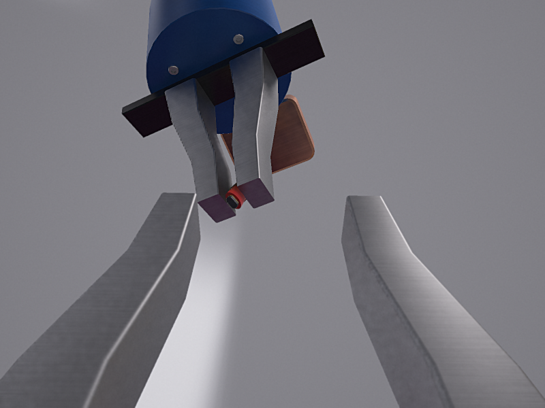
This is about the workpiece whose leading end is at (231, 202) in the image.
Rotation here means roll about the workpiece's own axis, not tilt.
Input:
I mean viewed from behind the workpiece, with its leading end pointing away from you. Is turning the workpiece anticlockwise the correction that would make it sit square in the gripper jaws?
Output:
yes
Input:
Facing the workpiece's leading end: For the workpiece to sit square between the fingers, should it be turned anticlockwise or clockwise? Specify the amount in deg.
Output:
clockwise, 18°
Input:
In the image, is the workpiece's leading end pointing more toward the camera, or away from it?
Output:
toward
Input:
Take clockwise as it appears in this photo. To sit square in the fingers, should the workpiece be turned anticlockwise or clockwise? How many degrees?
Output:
clockwise, 18°
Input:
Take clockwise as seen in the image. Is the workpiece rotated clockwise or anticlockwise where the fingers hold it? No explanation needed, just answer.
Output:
anticlockwise
